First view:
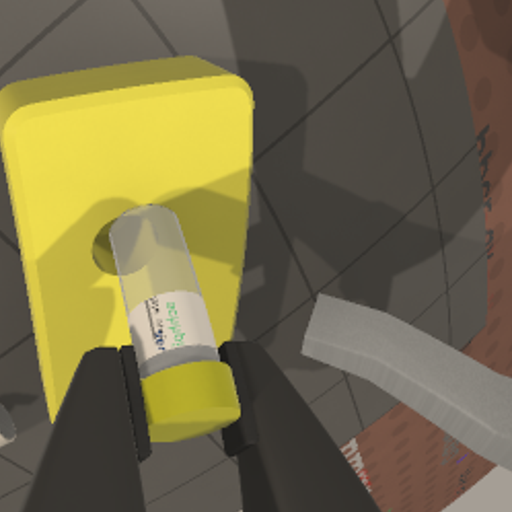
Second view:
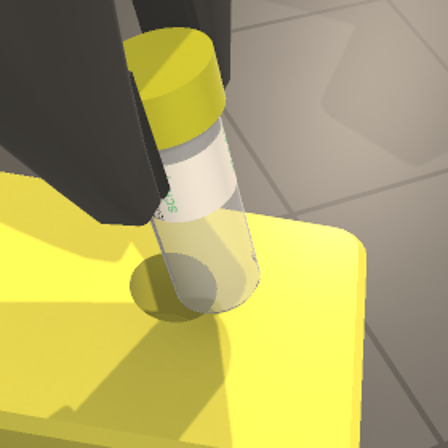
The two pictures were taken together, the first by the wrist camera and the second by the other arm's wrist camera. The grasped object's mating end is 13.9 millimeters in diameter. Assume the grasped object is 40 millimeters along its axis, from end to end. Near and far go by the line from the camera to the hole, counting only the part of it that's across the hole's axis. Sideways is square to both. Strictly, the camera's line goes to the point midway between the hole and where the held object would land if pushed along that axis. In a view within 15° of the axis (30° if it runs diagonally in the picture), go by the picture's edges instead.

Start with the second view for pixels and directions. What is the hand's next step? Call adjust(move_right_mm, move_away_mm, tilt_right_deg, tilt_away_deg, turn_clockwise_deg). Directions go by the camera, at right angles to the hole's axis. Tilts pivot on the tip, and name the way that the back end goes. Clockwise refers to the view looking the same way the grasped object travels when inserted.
adjust(-7.4, 2.3, 21, -6, 0)
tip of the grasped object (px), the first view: (142, 225)
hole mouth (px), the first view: (125, 246)
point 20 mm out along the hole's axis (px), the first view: (157, 304)
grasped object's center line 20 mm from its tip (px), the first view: (166, 315)
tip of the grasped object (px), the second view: (219, 285)
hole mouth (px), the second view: (173, 286)
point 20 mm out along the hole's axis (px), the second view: (184, 203)
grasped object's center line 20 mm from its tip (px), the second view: (188, 187)
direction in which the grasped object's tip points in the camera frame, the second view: [0.26, 0.63, 0.74]
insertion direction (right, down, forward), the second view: [-0.08, 0.52, 0.85]
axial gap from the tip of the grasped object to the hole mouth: 5.1 mm
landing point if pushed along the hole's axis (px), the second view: (215, 304)
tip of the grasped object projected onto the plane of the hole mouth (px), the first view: (134, 213)
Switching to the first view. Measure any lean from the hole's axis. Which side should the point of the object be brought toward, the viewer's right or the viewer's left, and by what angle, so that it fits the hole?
The viewer's left, 14°
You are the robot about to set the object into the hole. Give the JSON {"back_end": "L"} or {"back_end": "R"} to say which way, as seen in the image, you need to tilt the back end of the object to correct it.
{"back_end": "R"}
